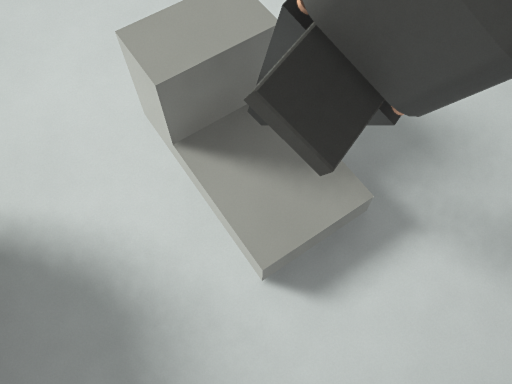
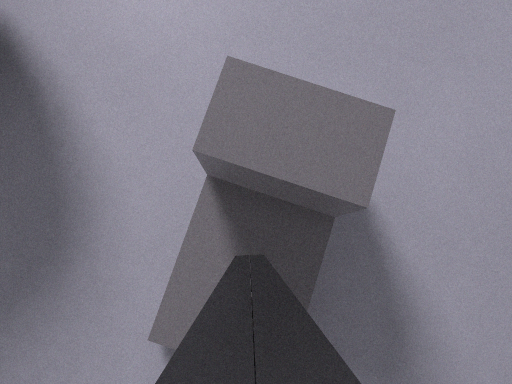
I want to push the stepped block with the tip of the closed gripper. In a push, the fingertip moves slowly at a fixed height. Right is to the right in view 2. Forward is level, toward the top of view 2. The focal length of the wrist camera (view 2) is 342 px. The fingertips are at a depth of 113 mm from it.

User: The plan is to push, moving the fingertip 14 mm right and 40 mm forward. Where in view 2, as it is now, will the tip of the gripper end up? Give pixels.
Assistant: [289, 144]

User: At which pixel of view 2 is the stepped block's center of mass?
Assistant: [270, 198]

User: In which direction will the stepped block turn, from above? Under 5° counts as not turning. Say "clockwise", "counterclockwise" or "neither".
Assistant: neither

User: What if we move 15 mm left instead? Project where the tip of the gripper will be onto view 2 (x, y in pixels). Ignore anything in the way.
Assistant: [204, 263]

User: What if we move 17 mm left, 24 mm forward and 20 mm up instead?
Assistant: [189, 181]

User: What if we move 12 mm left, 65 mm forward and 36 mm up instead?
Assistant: [203, 10]

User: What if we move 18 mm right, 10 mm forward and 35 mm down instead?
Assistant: [290, 235]

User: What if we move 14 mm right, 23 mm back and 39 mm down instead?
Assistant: [280, 311]

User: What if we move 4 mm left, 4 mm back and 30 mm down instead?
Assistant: [239, 269]

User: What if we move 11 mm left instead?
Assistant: [216, 263]
